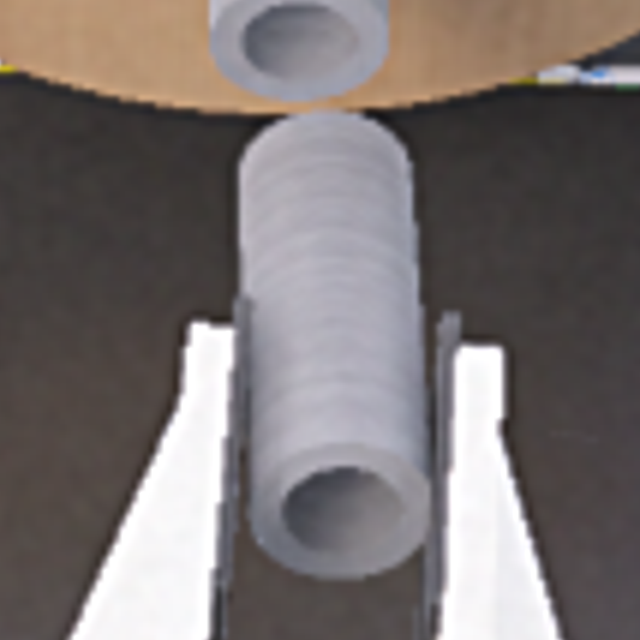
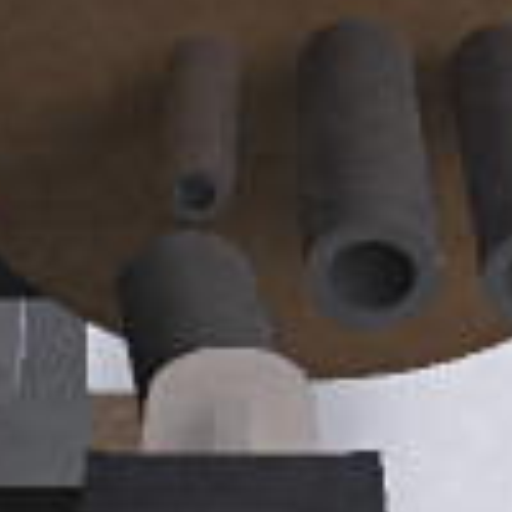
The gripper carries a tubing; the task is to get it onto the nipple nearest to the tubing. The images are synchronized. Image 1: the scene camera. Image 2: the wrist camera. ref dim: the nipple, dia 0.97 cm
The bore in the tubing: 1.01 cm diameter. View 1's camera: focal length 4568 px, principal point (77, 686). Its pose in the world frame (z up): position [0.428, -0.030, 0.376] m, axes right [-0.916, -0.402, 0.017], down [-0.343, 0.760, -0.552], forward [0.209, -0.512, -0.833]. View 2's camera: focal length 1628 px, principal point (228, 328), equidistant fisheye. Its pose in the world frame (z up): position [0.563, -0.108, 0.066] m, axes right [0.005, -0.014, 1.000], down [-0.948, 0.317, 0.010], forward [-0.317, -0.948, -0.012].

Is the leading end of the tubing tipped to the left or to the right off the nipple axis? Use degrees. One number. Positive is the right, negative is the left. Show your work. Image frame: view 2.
Leading end at (183, 283)
10 mm back along its center line: (197, 341)
If it were straight, that would be at (179, 341)
The difference has a component of 17.7 px to the right
At about 9.13 px/mm, that's 17.7 / 9.13 = 1.9 mm
Its tail end leans asin(1.9 / 10) = 11° that way, so its leading end points to the left
Answer: -11

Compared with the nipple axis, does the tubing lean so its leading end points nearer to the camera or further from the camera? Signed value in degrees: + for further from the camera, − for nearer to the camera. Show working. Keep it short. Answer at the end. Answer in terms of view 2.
Leading end at (183, 283)
10 mm back along its center line: (197, 341)
If it were straight, that would be at (179, 341)
The difference has a component of 0.1 px further from the camera
At about 6.84 px/mm, that's 0.1 / 6.84 = 0.0 mm
Its tail end leans asin(0.0 / 10) = 0° that way
Answer: 0

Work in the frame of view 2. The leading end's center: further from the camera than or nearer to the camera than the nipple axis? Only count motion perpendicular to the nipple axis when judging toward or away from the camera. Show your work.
View 2: leading end at (183, 283), nipple at (194, 194)
View 1: leading end at (324, 176), nipple at (285, 64)
Let g be the gap along the axis, d the offset away from view 2's camera, and s the offset to the right in view 2
s ≈ -0.8 mm
In view 2 it looks 10.2 mm out along the axis: 0.59 g + 0.81 d = 10.2
In view 1 it looks 3.4 mm across the axis (right is positive): 0.99 d + 0.12 s = 3.4
Solving: g = 12.4 mm, d = 3.5 mm
Answer: further

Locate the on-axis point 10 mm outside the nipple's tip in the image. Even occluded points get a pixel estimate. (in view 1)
(286, 148)

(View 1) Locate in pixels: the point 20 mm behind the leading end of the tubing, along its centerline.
(331, 321)

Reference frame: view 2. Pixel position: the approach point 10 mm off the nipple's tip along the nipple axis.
(192, 246)

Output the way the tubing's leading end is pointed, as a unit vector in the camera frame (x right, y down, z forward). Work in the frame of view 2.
[-0.18, -0.65, 0.74]

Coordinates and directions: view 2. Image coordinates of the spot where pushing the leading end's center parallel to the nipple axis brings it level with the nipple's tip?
(186, 218)

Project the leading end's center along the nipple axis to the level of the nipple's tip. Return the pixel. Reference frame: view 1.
(323, 72)
